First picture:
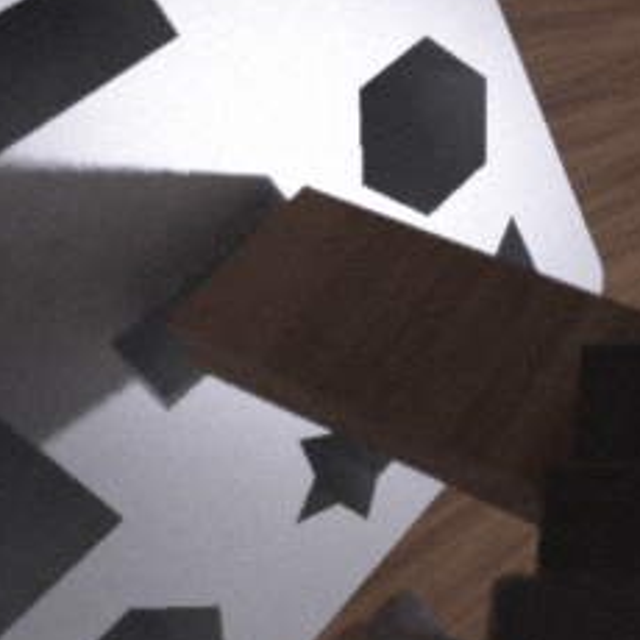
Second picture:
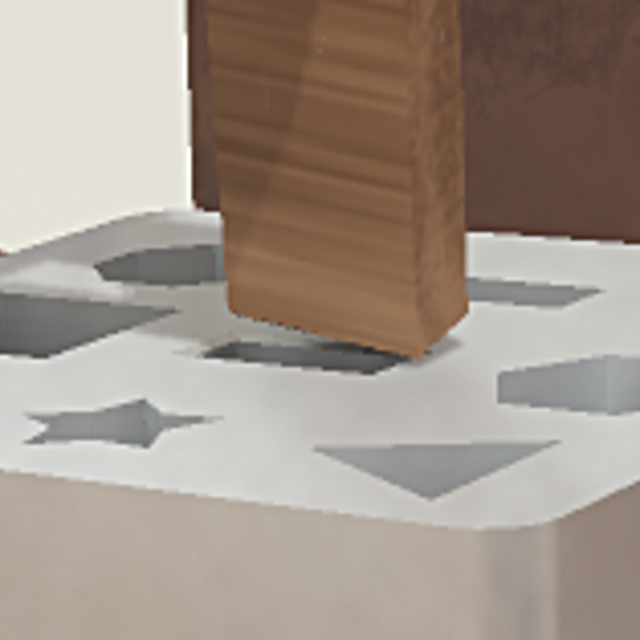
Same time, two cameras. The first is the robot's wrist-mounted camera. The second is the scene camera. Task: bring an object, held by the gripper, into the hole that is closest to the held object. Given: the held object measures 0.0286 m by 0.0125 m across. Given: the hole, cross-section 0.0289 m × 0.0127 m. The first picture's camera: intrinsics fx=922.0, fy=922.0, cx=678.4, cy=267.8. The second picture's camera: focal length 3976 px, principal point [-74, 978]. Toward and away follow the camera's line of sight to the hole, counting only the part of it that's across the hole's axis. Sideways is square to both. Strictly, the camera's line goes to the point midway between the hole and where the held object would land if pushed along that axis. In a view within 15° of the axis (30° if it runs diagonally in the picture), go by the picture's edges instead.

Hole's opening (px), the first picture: [222, 306]
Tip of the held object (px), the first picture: [251, 274]
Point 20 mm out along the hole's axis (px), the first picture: [301, 344]
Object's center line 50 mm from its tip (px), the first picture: [544, 396]
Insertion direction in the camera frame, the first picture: [-0.81, -0.24, 0.53]
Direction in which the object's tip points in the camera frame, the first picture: [-0.91, -0.33, 0.26]
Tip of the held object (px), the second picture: [347, 317]
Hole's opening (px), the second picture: [300, 352]
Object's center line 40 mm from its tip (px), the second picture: [332, 28]
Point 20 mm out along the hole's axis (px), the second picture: [296, 198]
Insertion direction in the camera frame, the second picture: [0.06, 0.93, 0.36]
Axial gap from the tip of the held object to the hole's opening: 4 mm
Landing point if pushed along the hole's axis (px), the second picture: [348, 350]
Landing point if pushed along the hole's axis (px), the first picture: [235, 267]
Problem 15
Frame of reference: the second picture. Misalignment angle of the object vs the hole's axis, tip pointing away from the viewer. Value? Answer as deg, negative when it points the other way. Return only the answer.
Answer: 17
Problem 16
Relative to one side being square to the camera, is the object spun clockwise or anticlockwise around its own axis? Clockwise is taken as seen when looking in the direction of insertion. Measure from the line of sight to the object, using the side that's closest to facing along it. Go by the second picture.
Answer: Clockwise
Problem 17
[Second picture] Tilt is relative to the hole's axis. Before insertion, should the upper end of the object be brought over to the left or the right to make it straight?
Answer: right
